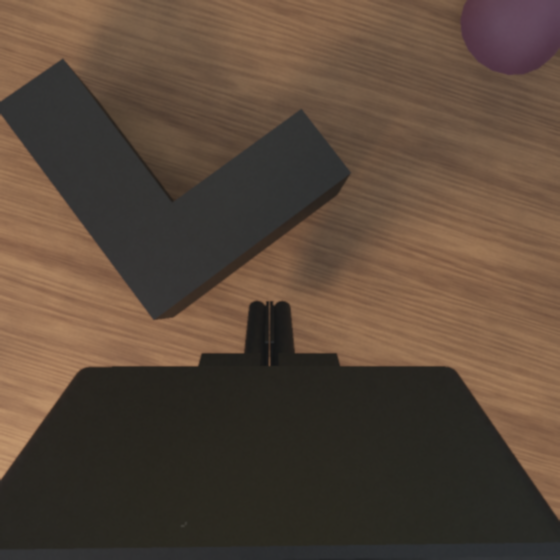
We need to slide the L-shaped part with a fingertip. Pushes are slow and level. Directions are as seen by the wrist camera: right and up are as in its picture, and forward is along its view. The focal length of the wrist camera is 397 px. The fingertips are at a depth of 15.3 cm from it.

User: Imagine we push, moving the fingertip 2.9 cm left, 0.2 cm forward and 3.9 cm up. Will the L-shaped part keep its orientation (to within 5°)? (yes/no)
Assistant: yes
